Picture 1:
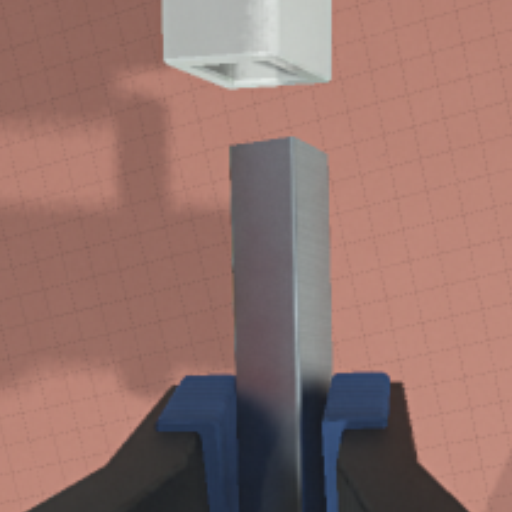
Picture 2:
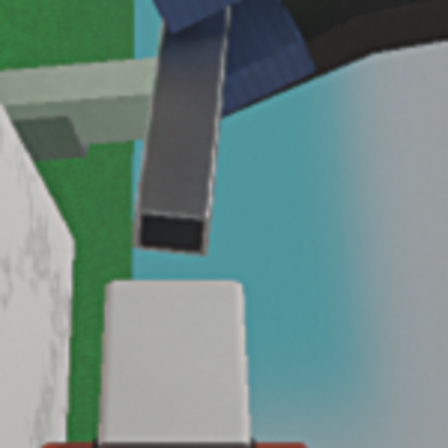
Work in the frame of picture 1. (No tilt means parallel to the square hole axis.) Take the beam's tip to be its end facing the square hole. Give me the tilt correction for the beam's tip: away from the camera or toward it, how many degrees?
Toward the camera, 7.1°

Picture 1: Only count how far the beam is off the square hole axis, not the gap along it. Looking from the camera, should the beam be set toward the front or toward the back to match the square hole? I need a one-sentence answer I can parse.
It should be set toward the back.

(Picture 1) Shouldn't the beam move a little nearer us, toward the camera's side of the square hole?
No

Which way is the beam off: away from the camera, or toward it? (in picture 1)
toward

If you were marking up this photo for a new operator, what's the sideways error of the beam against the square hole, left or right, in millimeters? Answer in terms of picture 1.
Right, 4 mm

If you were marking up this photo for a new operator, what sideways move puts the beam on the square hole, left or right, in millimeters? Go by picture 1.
Left, 4 mm
